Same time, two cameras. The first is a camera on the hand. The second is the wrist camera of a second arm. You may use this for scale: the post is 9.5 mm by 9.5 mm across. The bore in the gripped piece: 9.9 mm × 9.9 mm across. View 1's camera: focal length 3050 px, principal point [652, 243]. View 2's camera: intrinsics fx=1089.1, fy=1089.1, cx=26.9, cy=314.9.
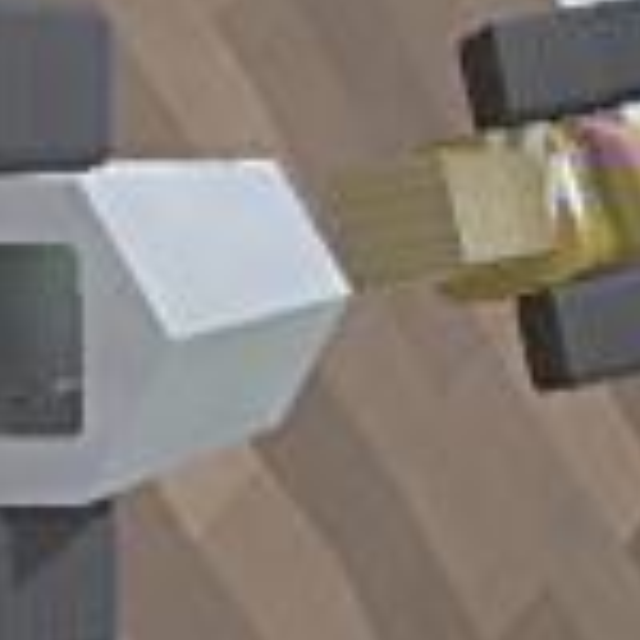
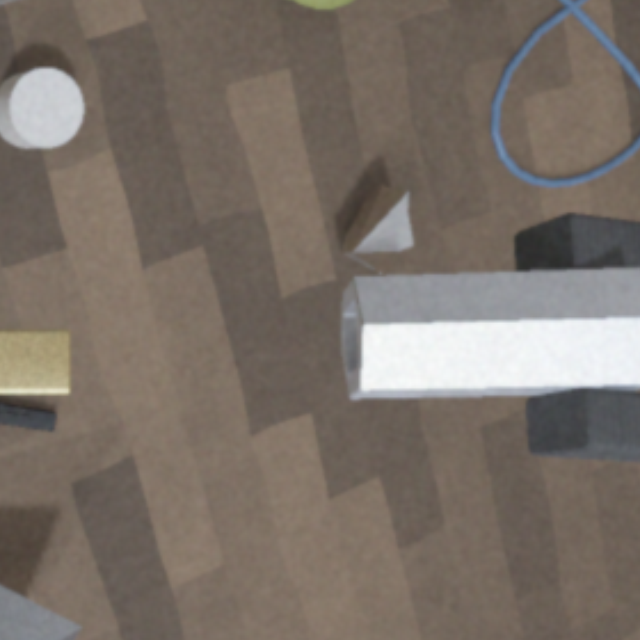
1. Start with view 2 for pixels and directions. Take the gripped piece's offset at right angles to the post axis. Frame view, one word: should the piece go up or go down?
down

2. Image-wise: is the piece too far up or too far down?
Too far up

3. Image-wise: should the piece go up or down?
Down

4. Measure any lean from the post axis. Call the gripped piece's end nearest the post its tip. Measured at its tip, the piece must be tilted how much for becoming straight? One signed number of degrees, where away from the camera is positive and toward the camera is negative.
-3.1°

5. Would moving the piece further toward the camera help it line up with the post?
Yes

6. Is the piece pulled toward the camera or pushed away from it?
pushed

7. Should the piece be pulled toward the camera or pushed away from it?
pulled

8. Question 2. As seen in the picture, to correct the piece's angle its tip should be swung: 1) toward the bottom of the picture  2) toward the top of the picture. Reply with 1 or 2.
2
